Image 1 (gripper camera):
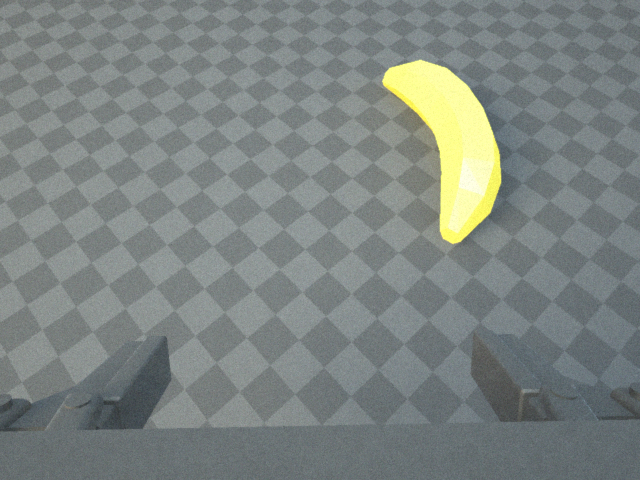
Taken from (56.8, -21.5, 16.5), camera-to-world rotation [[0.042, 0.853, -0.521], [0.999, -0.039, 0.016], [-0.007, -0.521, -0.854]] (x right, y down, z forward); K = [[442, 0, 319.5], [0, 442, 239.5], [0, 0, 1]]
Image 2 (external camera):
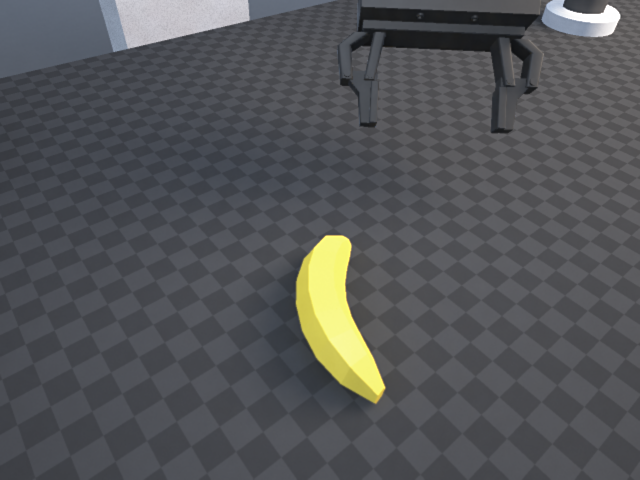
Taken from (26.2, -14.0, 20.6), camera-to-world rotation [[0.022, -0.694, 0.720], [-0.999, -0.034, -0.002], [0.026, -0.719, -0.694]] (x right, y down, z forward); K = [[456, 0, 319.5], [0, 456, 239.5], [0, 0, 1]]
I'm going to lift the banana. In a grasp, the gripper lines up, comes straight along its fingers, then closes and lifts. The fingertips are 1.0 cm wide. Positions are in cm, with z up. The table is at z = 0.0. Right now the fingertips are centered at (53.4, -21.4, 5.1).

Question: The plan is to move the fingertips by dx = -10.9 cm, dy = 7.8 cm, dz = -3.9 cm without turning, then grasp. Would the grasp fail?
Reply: No
